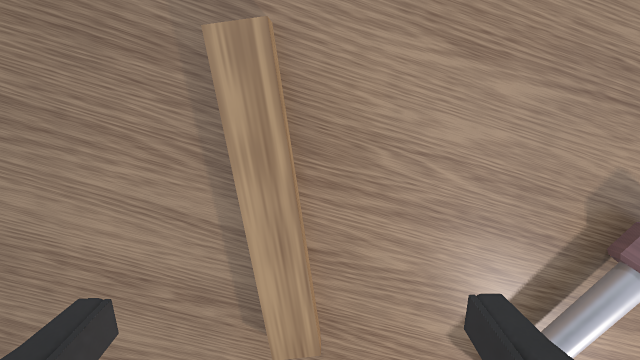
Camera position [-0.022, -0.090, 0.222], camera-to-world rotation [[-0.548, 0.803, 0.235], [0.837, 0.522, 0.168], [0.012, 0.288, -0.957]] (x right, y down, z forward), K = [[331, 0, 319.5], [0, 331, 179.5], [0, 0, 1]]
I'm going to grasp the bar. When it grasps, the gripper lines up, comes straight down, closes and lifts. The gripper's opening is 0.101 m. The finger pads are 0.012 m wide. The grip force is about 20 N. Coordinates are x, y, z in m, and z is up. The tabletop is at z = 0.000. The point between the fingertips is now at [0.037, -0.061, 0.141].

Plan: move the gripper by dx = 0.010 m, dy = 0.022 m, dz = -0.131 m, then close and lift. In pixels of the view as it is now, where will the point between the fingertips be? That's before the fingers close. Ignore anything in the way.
[325, 209]

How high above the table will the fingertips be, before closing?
0.010 m

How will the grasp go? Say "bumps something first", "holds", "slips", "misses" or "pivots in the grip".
bumps something first
